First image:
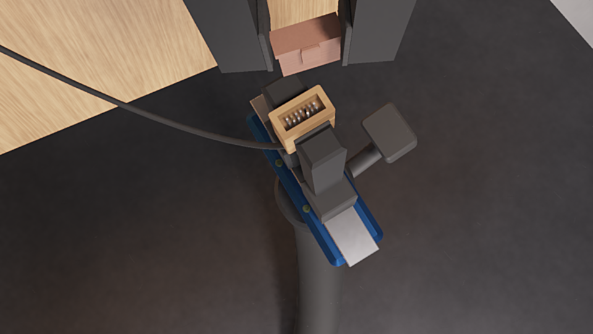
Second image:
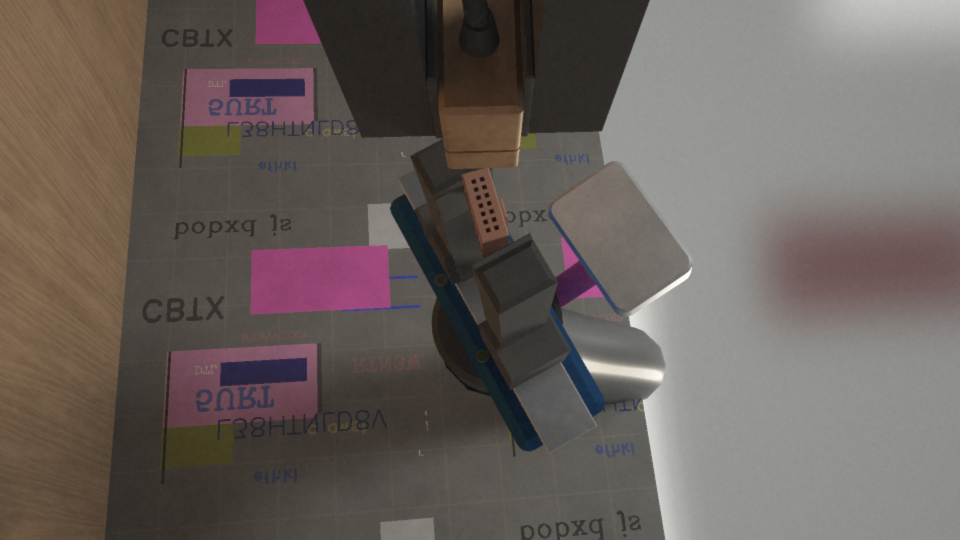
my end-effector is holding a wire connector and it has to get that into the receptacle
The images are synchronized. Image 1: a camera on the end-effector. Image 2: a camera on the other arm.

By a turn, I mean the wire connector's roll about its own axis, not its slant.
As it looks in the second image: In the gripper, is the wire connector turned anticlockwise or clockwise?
clockwise
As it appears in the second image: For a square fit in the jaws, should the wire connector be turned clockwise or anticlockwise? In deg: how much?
anticlockwise, 13°
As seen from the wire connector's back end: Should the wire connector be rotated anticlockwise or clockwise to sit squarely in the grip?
clockwise
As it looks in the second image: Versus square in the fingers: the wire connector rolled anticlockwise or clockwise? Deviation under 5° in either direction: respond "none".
clockwise
